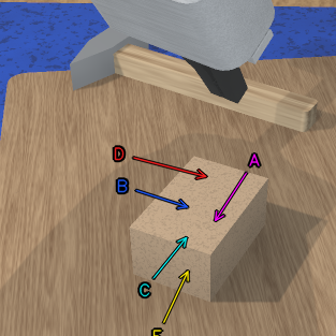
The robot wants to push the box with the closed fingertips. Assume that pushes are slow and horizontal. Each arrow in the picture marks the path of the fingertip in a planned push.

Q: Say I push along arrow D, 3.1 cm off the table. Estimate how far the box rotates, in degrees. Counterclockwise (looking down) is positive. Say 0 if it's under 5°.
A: -20
